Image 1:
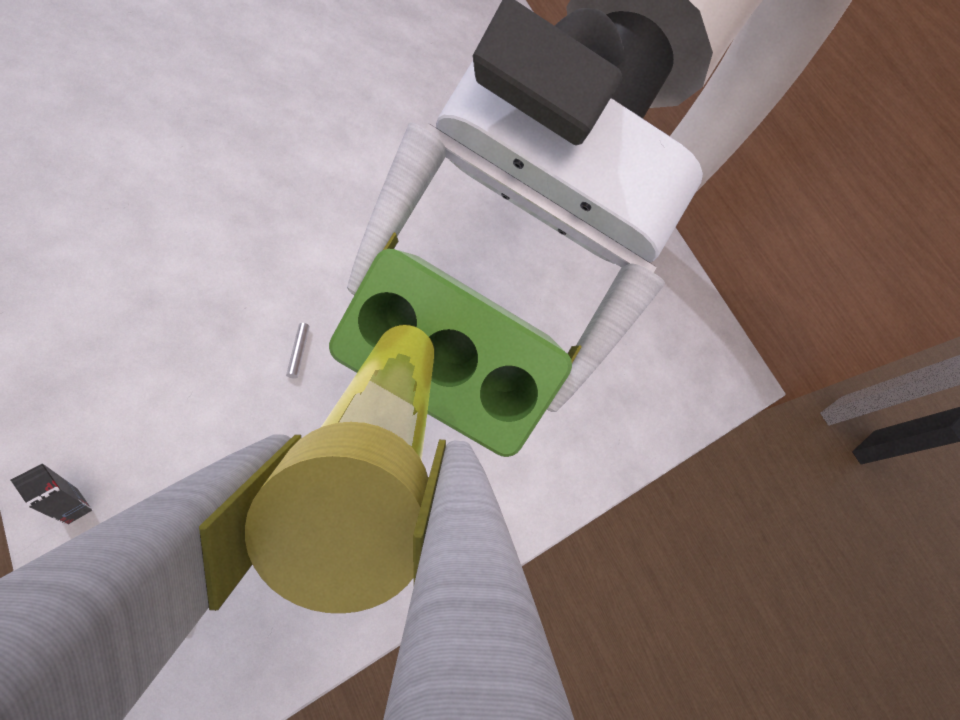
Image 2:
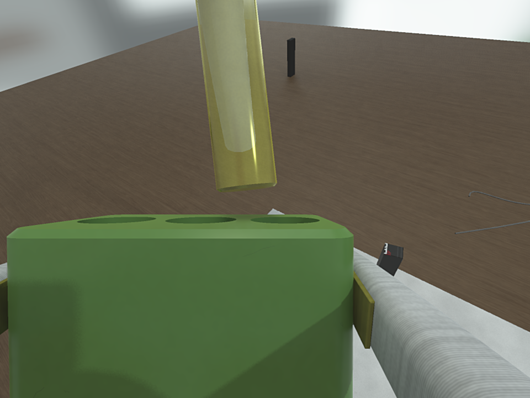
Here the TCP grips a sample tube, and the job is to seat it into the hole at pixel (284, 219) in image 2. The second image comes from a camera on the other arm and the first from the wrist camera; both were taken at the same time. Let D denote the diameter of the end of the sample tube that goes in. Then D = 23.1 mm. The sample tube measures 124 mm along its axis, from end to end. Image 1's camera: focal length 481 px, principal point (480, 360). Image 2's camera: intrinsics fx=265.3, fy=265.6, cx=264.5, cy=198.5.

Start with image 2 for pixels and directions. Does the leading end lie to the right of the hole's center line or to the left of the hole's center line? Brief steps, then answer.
Leading end at (247, 189), hole at (284, 219)
Gap along the axis ≈ 11.2 mm
Pushed straight in, it lands at (247, 218)
Its miss has a component of 37.3 px to the left
Scale that way ≈ 2.68 px/mm
Offset = 37.3 / 2.68 = 13.9 mm
So: Left

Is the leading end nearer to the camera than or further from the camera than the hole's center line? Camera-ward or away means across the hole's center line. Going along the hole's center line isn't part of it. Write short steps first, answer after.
Image 2: leading end at (247, 189), hole at (284, 219)
Image 1: leading end at (405, 352), hole at (387, 322)
Let g be the gap along the axis, d the offset away from image 2's camera, and s the offset to the right in image 2
s ≈ -13.9 mm
In image 2 it looks 11.5 mm out along the axis: 1.0 g + 0.1 d + 0.01 s = 11.5
In image 1 it looks -1.3 mm out along the axis: 0.23 g + 0.8 d + 0.56 s = -1.3
Solving: g = 11.1 mm, d = 4.9 mm
So: Further

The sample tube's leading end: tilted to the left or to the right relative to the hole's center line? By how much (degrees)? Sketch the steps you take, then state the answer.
Leading end at (247, 189)
50 mm back along its center line: (232, 59)
If it were straight, that would be at (247, 56)
The difference has a component of 14.8 px to the left
At about 2.63 px/mm, that's 14.8 / 2.63 = 5.6 mm
Its tail end leans asin(5.6 / 50) = 6° that way, so its leading end points to the right
So: Right, 6°

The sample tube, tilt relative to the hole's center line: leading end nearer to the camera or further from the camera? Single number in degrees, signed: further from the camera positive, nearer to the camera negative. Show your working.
If it were straight, the sample tube would be seen about 91° from end-on
It's seen about 93° from end-on
Its tail end leans 93 - 91 = 2° further from the camera, so its leading end points nearer to the camera
So: -2
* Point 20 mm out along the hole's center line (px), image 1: (376, 326)
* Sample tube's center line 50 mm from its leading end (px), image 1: (391, 391)
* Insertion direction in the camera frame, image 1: [0.02, -0.17, 0.98]
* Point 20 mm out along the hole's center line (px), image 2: (284, 164)
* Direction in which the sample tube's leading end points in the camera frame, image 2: [0.11, 0.99, 0.00]
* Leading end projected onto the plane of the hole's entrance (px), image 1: (410, 348)
